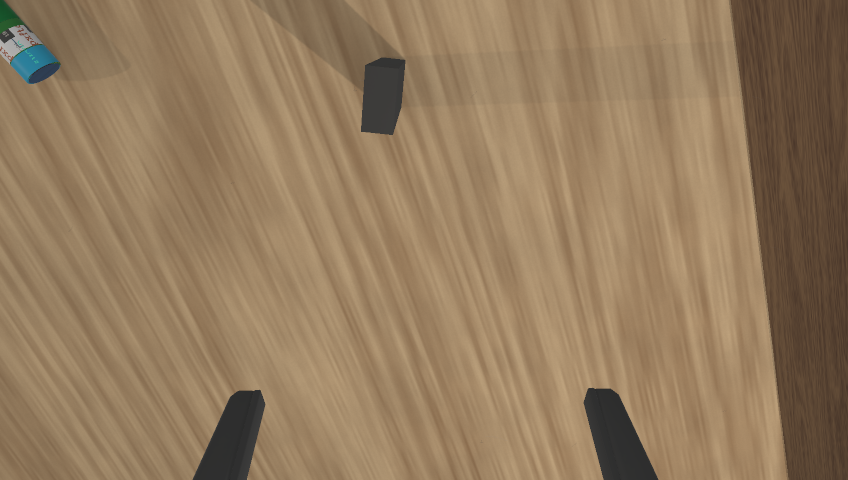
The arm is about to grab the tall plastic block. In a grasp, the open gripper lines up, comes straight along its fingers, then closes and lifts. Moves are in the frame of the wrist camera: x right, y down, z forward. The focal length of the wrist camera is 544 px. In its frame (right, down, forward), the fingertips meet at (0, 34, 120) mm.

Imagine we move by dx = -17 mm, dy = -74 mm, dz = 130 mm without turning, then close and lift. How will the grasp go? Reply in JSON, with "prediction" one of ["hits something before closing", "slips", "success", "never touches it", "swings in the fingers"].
{"prediction": "never touches it"}

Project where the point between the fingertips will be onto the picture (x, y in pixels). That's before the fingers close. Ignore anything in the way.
(386, 152)

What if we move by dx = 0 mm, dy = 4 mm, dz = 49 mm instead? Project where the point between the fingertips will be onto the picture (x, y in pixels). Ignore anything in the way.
(424, 362)

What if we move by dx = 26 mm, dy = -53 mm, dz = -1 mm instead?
(543, 156)

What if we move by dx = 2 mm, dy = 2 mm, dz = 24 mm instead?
(433, 376)

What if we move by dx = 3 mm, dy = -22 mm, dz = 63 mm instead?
(433, 275)
